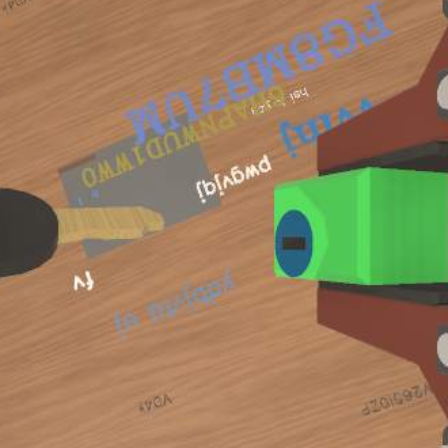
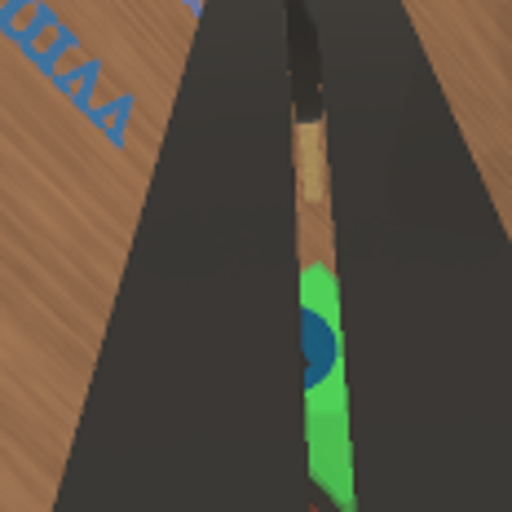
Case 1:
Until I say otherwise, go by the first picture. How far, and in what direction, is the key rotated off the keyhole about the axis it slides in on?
36 degrees clockwise

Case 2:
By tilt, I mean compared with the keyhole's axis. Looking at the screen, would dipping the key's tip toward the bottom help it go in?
Yes

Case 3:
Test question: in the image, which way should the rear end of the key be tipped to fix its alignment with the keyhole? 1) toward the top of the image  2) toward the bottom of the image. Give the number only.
1

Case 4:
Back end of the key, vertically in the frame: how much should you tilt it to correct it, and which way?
3°, up

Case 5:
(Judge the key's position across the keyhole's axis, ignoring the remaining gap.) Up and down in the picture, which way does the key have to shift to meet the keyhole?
Down
